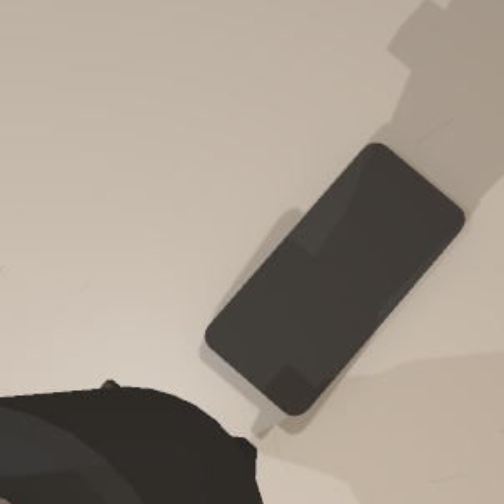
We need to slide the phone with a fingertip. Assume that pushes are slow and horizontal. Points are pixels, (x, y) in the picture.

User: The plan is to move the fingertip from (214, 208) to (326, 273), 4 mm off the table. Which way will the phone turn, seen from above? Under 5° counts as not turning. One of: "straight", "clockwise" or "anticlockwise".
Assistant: straight

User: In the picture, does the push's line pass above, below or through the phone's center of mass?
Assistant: Through it

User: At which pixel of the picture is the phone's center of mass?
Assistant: (336, 278)

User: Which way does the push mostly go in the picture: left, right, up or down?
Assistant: right
